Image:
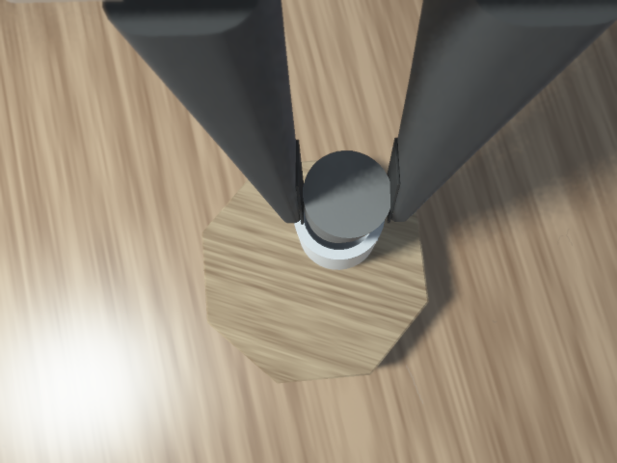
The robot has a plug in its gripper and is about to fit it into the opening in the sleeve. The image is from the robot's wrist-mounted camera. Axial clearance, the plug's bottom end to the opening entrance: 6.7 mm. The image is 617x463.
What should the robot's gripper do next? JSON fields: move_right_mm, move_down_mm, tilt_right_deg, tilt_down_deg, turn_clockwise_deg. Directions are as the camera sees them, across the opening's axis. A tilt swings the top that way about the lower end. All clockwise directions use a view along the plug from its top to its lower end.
{"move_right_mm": 0.6, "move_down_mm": -0.7, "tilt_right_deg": -6, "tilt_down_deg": 0, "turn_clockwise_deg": 0}
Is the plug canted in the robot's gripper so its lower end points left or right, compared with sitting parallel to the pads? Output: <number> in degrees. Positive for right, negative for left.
-6
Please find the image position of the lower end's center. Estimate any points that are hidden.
(337, 212)
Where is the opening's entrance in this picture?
(339, 214)
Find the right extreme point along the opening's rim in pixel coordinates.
(375, 214)
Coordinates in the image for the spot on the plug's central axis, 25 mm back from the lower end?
(346, 195)
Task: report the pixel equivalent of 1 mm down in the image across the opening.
2.6
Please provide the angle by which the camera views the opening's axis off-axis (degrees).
12°
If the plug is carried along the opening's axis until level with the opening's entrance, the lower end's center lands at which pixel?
(337, 216)
